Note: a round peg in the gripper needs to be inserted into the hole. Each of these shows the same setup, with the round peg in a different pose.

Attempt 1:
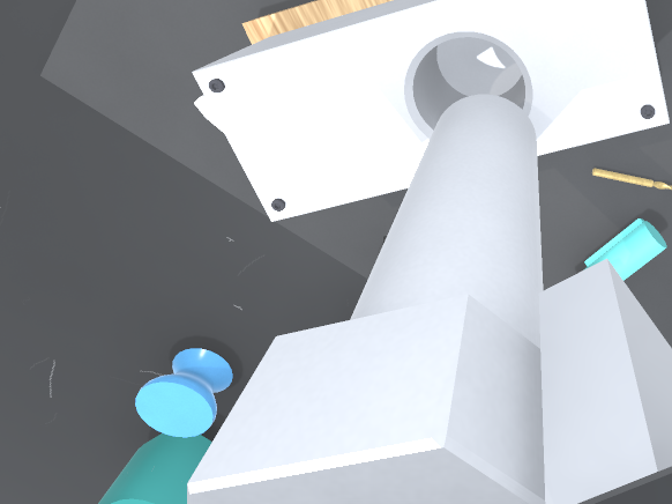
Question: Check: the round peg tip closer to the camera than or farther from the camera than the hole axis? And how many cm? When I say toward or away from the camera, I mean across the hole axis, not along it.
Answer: 0.78 cm farther

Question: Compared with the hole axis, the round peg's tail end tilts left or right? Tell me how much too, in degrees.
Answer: 0°

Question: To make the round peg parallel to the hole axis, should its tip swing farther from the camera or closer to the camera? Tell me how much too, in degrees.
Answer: 0°

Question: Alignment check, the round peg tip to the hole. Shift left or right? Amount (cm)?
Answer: 0.76 cm left

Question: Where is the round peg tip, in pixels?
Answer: (485, 142)

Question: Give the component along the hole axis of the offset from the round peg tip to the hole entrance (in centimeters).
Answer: 1.06

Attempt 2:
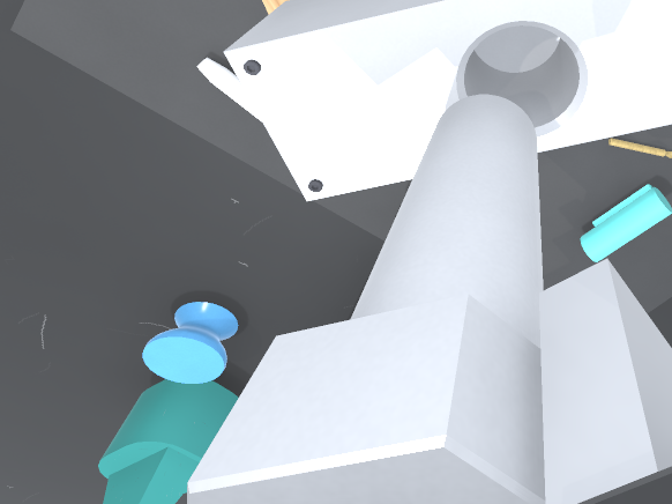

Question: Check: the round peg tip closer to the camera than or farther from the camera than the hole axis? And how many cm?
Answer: 1.16 cm farther

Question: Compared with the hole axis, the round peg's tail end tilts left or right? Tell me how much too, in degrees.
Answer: 4° left

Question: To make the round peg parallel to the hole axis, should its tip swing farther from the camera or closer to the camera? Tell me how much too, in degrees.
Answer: 9° closer

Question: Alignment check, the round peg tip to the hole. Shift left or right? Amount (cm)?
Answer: 1.08 cm right

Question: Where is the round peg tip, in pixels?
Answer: (485, 142)

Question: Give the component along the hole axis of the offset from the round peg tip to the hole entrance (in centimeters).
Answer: 1.01
